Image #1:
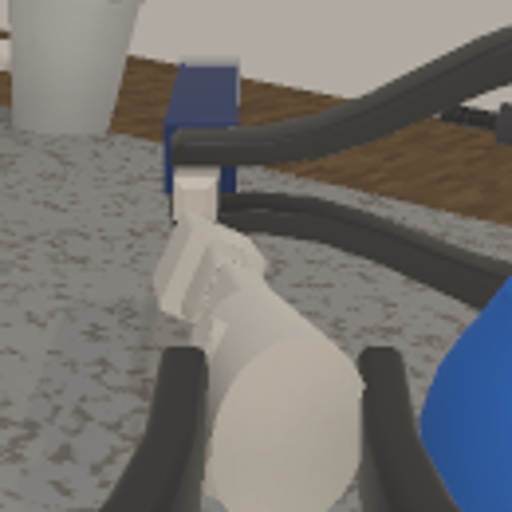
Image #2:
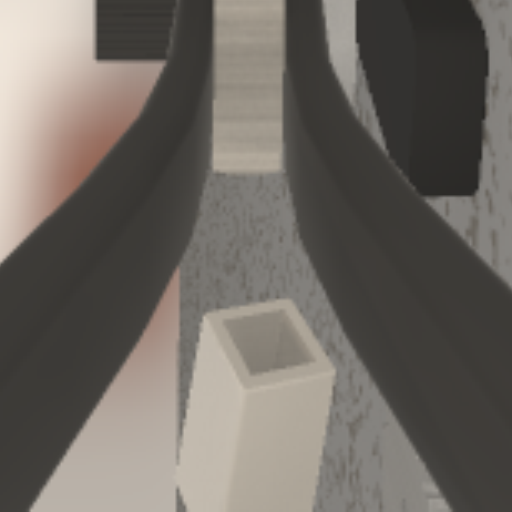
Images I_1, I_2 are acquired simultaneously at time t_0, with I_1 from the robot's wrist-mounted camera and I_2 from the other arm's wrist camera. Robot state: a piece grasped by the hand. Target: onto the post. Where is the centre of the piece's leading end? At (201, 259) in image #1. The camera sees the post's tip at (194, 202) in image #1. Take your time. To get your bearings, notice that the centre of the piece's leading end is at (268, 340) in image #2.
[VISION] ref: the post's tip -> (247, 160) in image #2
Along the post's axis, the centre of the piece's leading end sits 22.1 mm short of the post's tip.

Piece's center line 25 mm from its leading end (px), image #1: (217, 290)
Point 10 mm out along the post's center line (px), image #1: (192, 219)
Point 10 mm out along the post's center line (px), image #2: (245, 236)
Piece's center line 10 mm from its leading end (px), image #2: (254, 423)
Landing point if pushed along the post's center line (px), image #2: (271, 172)
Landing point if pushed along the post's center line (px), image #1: (205, 218)

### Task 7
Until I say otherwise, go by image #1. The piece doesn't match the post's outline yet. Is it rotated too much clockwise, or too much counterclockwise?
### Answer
It's rotated too much clockwise.

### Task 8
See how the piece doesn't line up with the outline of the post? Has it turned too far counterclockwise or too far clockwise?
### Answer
clockwise

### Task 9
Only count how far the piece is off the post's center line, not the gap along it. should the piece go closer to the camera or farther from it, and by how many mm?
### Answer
closer to the camera, 2.8 mm

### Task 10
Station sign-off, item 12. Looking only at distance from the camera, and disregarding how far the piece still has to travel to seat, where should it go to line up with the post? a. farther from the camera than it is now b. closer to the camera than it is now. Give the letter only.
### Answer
b

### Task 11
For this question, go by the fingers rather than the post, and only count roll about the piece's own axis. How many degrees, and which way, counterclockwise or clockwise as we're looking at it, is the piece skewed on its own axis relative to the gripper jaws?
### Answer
23.9 degrees clockwise

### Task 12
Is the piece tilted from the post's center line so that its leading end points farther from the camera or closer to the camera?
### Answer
Farther

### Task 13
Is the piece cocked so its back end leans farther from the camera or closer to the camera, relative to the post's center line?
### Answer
Closer

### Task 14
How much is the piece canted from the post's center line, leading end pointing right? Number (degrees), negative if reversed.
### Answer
-6.3

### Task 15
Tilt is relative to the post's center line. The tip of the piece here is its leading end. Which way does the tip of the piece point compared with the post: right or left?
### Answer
Left

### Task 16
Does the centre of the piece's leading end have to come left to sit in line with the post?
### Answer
Yes
